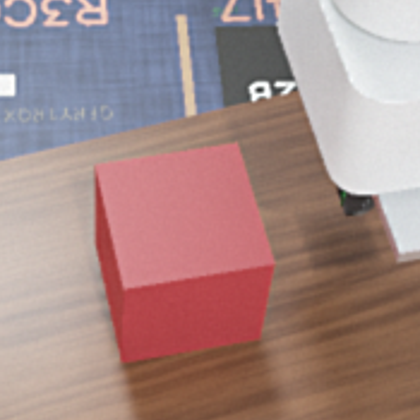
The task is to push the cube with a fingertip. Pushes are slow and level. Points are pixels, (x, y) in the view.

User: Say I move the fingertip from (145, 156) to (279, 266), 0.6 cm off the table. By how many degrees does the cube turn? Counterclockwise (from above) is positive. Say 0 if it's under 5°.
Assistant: -49
